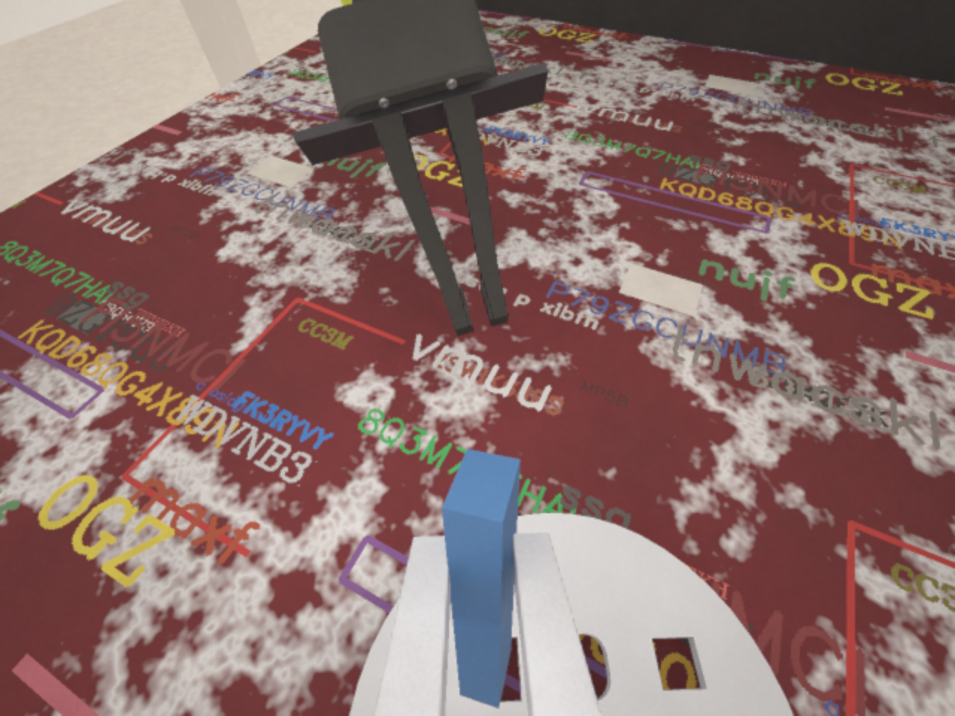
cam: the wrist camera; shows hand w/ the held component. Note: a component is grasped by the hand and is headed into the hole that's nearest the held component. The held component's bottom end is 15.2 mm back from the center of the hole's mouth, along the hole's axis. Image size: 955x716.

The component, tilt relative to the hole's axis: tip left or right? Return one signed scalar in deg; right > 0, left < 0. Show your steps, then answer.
Tip at (486, 671)
50 mm back along its center line: (485, 582)
If it were straight, that would be at (487, 675)
The difference has a component of 1.1 px left
At about 4.26 px/mm, that's 1.1 / 4.26 = 0.3 mm
Its rear end leans asin(0.3 / 50) = 0° that way
Answer: 0
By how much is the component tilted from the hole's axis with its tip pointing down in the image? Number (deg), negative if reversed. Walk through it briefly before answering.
Tip at (486, 671)
50 mm back along its center line: (485, 582)
If it were straight, that would be at (487, 675)
The difference has a component of 94.4 px up in the image
At about 5.0 px/mm, that's 94.4 / 5.0 = 18.9 mm
Its rear end leans asin(18.9 / 50) = 22° that way, so its tip points down in the image
Answer: 22
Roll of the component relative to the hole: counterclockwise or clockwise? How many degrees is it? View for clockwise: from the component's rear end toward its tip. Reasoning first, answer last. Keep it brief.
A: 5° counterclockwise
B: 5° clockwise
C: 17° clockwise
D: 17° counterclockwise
Across its tip, its midline runs from (468, 665) to (505, 677)
Matched to the hole, that would run from (467, 671) to (505, 670)
So it's rolled about 17° clockwise
Answer: C
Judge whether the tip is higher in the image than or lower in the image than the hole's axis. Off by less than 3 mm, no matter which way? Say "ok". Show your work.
Tip at (486, 671), hole at (500, 668)
Gap along the axis ≈ 15.2 mm
Pushed straight in, it lands at (486, 670)
Its miss has a component of 1.6 px down in the image
Scale that way ≈ 3.6 px/mm
Offset = 1.6 / 3.6 = 0.4 mm
Answer: ok
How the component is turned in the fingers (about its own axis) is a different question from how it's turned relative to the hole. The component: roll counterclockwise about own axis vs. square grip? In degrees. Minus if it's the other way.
-17
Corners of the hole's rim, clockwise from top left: (479, 638), (517, 637), (522, 701), (481, 703)
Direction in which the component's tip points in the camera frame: [0.02, 0.84, 0.54]
